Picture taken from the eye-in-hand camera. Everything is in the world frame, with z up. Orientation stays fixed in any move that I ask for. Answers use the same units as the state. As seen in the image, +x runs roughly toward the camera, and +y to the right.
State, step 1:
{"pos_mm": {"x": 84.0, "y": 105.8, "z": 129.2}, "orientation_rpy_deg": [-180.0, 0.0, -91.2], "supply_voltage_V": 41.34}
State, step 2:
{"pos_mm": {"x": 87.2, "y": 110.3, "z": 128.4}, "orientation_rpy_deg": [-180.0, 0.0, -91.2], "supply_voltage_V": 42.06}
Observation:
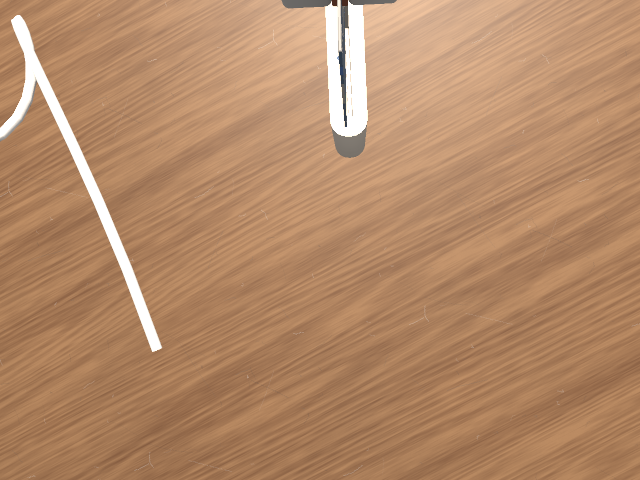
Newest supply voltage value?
42.06 V

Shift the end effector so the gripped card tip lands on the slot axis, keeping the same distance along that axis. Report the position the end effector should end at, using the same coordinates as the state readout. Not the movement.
{"x": 74.5, "y": 111.8, "z": 128.4}

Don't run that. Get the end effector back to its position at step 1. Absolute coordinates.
{"x": 84.0, "y": 105.8, "z": 129.2}
